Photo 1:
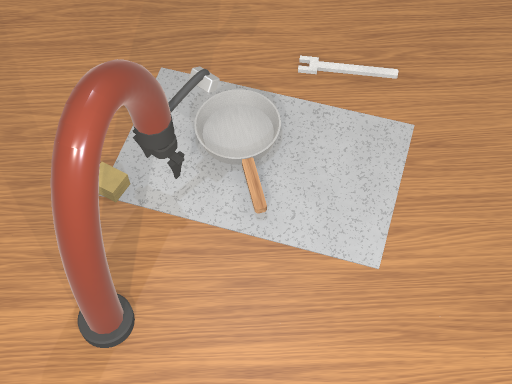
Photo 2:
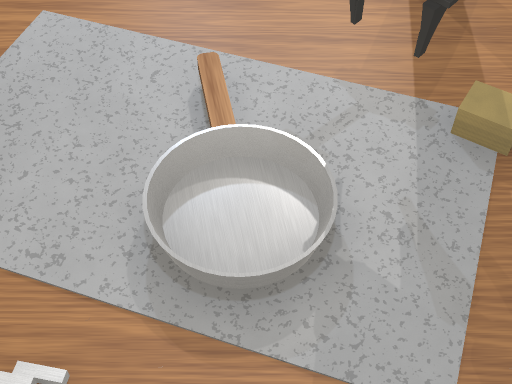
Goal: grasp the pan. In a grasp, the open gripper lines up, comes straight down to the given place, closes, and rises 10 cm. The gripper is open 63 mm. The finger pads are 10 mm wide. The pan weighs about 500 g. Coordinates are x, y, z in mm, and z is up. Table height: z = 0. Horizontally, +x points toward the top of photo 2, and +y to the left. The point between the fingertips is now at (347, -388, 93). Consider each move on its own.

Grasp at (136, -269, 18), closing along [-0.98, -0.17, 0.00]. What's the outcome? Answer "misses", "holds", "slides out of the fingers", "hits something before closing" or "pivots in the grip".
pivots in the grip

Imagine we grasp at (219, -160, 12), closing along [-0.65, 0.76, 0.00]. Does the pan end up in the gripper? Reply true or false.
false

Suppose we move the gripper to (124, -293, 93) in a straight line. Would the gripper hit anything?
No.
